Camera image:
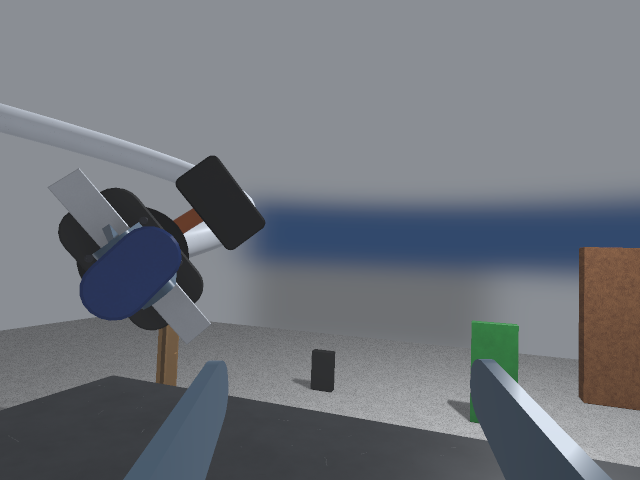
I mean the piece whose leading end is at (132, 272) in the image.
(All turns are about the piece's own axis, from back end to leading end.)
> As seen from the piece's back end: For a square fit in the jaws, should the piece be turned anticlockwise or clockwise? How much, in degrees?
7.3° anticlockwise
